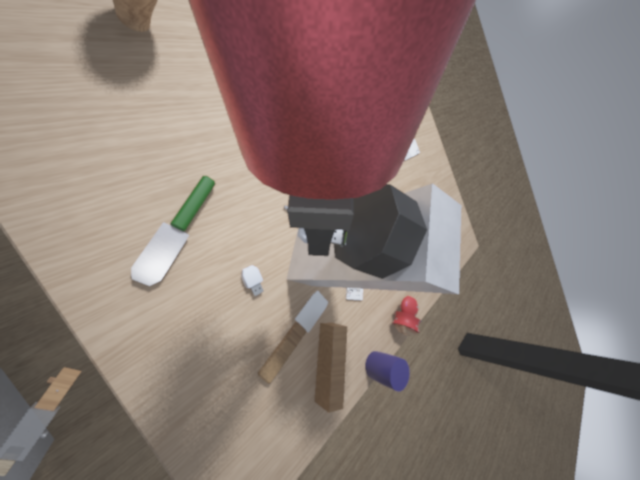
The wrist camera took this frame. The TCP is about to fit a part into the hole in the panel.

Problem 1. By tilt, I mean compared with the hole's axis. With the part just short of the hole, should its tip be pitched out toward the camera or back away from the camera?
Back away from the camera
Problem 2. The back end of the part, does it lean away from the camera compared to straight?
Yes
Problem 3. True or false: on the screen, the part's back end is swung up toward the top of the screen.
False
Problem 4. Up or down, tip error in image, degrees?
Up 9°
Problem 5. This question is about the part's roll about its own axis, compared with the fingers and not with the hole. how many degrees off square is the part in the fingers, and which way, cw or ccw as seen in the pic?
14° cw
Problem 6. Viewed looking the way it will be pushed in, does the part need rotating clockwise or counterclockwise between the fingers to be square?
counterclockwise
